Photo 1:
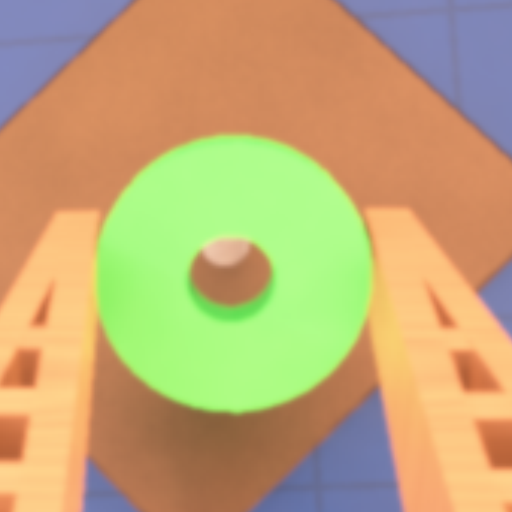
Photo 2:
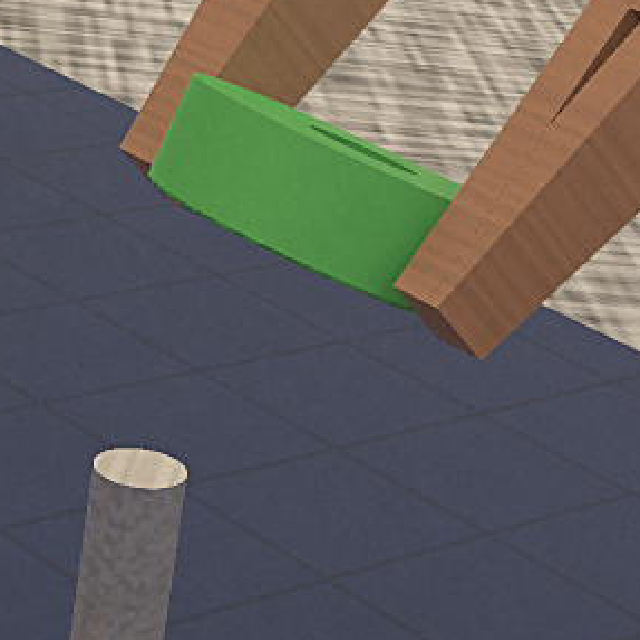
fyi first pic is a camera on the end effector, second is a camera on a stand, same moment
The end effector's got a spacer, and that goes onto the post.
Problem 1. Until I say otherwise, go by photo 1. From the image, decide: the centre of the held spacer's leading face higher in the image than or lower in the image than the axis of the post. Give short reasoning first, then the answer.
Leading end at [230, 266], post at [231, 178]
Gap along the axis ≈ 15.1 mm
Pushed straight on, it lands at [227, 290]
Its miss has a component of 112.4 px down in the image
Scale that way ≈ 8.29 px/mm
Offset = 112.4 / 8.29 = 13.6 mm
Answer: Lower

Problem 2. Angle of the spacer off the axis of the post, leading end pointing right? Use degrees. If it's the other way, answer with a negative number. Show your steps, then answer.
Leading end at [230, 266]
10 mm back along its center line: [230, 282]
If it were straight, that would be at [233, 246]
The difference has a component of 2.9 px left
At about 10.3 px/mm, that's 2.9 / 10.3 = 0.3 mm
Its upper end leans asin(0.3 / 10) = 2° that way, so its leading end points right
Answer: 2

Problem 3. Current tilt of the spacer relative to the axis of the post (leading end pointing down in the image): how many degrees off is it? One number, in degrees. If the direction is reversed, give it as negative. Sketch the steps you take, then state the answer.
Leading end at [230, 266]
10 mm back along its center line: [230, 282]
If it were straight, that would be at [233, 246]
The difference has a component of 34.6 px down in the image
At about 9.95 px/mm, that's 34.6 / 9.95 = 3.5 mm
Its upper end leans asin(3.5 / 10) = 20° that way, so its leading end points up in the image
Answer: -20
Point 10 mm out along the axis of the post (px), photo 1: [233, 155]
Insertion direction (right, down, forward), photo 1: [0.13, 0.13, 0.98]
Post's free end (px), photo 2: [140, 468]
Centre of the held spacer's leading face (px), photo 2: [316, 252]
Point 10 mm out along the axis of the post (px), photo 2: [158, 339]
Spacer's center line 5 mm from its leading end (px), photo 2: [344, 190]
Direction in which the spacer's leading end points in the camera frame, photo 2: [-0.41, 0.91, 0.09]
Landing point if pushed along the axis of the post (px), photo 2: [286, 441]
